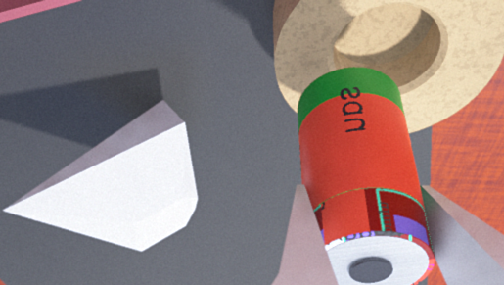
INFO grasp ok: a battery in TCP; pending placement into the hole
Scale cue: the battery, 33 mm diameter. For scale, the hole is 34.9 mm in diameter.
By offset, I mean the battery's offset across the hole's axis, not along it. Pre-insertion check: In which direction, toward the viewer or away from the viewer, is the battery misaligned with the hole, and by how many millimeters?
Away from the viewer, 3.2 mm
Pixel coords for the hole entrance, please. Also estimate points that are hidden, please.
x=387, y=54
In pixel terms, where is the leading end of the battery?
x=348, y=106
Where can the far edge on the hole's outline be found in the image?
x=392, y=93
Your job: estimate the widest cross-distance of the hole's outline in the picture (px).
111 px
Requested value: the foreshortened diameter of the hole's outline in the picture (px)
83 px
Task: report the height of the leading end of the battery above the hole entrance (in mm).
17.0 mm
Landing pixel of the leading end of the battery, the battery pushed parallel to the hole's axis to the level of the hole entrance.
x=343, y=71
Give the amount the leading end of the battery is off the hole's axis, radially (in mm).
15.1 mm
